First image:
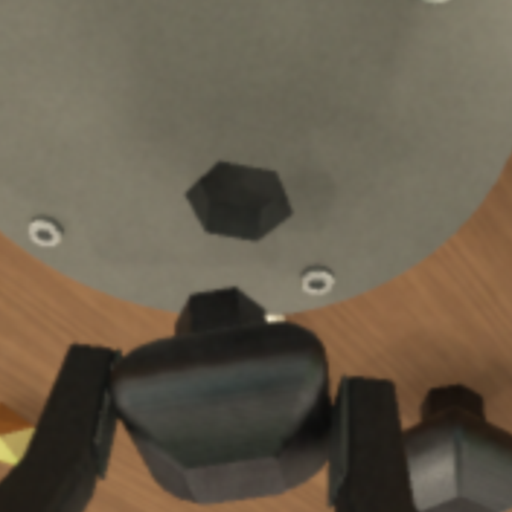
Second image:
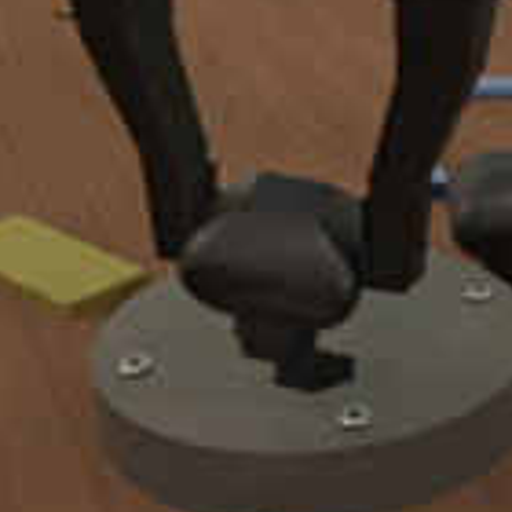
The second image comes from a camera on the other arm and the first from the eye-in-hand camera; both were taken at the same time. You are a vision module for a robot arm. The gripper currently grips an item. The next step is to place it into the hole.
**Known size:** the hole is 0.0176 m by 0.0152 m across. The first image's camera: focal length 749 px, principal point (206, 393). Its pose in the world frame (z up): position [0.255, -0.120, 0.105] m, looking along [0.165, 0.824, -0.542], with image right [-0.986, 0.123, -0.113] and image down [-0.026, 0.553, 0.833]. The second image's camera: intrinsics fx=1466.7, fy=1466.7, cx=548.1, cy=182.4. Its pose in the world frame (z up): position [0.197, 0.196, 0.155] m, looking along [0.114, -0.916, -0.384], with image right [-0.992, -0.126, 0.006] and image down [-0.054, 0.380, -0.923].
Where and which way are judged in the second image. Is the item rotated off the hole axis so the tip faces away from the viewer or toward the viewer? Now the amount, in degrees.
away, 5 deg
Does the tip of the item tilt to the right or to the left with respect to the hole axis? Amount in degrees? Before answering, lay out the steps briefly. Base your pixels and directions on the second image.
Tip at (273, 343)
30 mm back along its center line: (291, 194)
If it were straight, that would be at (262, 188)
The difference has a component of 28.3 px to the right
At about 5.99 px/mm, that's 28.3 / 5.99 = 4.7 mm
Its tail end leans asin(4.7 / 30) = 9° that way, so its tip points to the left
So: left, 9 deg
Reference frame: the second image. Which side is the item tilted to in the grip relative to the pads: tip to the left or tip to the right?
left
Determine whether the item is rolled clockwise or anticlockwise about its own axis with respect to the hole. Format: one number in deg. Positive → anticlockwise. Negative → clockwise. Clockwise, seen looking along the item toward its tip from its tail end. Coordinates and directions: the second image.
18
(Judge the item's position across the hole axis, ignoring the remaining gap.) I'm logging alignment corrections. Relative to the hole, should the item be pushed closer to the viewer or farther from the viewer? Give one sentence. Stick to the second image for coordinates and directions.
It should be pushed farther from the viewer.
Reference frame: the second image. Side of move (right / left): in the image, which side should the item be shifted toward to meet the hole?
Right
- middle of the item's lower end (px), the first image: (219, 314)
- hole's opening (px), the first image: (239, 203)
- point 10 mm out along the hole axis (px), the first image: (233, 249)
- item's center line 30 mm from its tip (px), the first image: (235, 480)
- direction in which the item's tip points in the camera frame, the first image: [-0.07, -0.84, 0.54]
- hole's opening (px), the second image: (314, 370)
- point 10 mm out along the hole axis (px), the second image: (311, 323)
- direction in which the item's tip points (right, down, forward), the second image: [-0.18, 0.89, 0.43]
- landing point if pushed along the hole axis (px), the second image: (278, 403)
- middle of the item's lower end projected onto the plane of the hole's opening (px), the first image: (226, 258)
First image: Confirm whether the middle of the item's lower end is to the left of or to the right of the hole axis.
left
